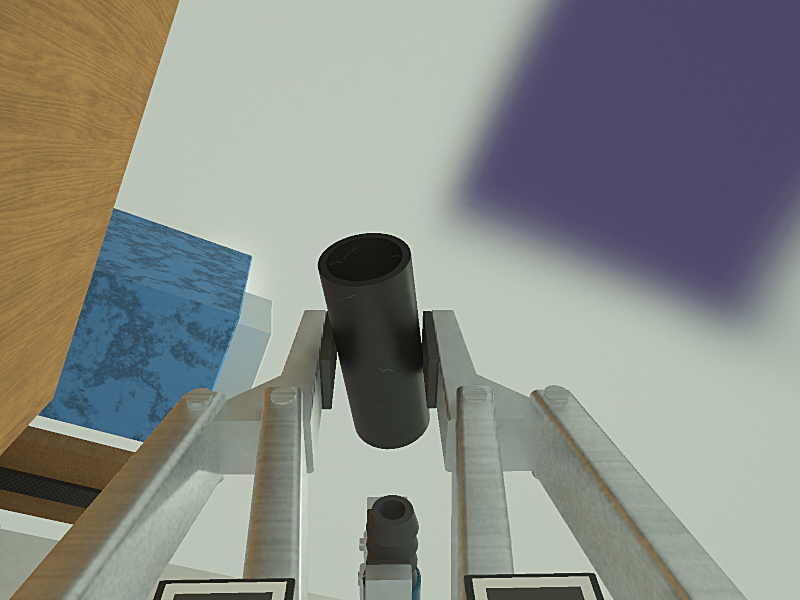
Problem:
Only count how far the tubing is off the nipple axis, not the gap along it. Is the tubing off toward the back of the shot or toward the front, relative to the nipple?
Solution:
Toward the front
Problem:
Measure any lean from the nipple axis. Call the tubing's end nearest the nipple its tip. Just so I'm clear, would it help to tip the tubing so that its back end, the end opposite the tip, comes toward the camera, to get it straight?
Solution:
No
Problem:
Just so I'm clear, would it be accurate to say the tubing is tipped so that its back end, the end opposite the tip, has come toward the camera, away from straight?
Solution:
Yes
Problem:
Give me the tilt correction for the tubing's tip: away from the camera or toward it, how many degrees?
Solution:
Toward the camera, 12.8°
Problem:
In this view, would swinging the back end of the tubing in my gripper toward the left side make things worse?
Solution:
Yes
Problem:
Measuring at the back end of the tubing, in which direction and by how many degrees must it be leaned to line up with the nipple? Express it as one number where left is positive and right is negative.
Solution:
-6.9°
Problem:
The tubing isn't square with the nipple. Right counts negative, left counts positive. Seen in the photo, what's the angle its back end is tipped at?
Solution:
6.9°
